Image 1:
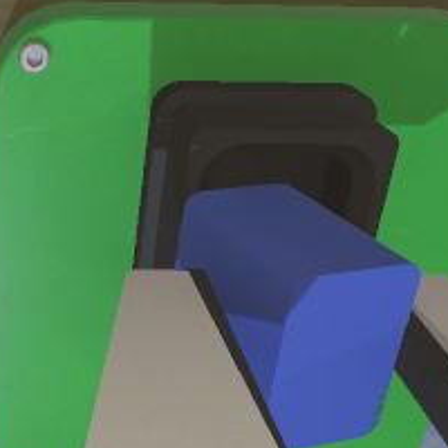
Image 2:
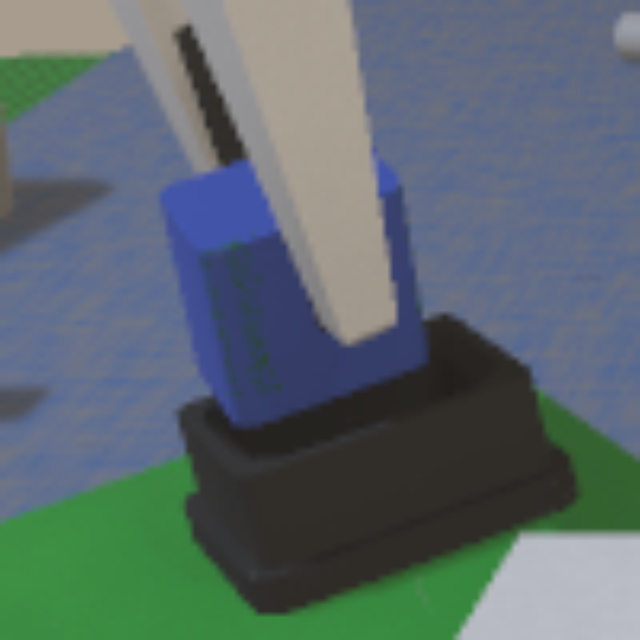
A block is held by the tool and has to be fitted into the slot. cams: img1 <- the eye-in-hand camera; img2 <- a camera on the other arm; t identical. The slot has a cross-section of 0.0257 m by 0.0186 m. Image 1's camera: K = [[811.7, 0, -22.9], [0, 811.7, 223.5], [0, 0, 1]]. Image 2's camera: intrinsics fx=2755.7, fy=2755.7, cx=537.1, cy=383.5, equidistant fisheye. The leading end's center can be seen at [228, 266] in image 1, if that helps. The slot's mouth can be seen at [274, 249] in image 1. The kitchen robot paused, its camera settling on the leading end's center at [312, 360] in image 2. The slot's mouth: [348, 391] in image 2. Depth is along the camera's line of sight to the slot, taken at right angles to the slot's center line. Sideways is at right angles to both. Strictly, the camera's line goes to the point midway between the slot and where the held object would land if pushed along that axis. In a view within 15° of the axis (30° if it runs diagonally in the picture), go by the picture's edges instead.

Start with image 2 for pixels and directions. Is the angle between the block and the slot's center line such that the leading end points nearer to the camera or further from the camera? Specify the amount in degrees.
Further, 15°
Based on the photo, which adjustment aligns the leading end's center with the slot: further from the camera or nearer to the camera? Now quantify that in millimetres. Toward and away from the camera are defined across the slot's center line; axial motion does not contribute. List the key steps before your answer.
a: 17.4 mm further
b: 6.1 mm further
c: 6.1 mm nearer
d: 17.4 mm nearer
Image 2: leading end at [312, 360], slot at [348, 391]
Image 1: leading end at [228, 266], slot at [274, 249]
Let g be the gap along the axis, d the offset away from image 2's camera, and s the offset to the right in image 2
s ≈ -3.0 mm
In image 2 it looks 4.2 mm out along the axis: 0.94 g + 0.35 d = 4.2
In image 1 it looks -1.4 mm out along the axis: 0.55 g - 0.67 d - 0.49 s = -1.4
Solving: g = 2.2 mm, d = 6.1 mm
So: c
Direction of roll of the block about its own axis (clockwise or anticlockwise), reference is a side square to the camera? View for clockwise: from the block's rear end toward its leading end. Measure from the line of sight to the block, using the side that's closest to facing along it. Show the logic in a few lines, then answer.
Across its leading end, its midline runs from [215, 395] to [407, 326]
Square to the camera, that would run from [209, 381] to [414, 340]
So it's rolled about 15° anticlockwise
So: Anticlockwise
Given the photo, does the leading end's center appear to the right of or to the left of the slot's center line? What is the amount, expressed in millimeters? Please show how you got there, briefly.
Leading end at [312, 360], slot at [348, 391]
Gap along the axis ≈ 2.2 mm
Pushed straight in, it lands at [317, 379]
Its miss has a component of 27.7 px to the left
Scale that way ≈ 9.33 px/mm
Offset = 27.7 / 9.33 = 3.0 mm
So: Left, 3.0 mm
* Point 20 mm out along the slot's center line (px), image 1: [336, 332]
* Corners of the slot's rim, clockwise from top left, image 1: [218, 157], [365, 159], [324, 332], [191, 331]
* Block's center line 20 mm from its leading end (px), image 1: [326, 352]
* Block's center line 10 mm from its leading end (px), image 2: [297, 284]
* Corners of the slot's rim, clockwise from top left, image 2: [212, 407], [428, 330], [490, 375], [262, 457]
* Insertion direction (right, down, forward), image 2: [0.21, 0.91, 0.36]
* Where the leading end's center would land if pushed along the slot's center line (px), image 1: [223, 259]
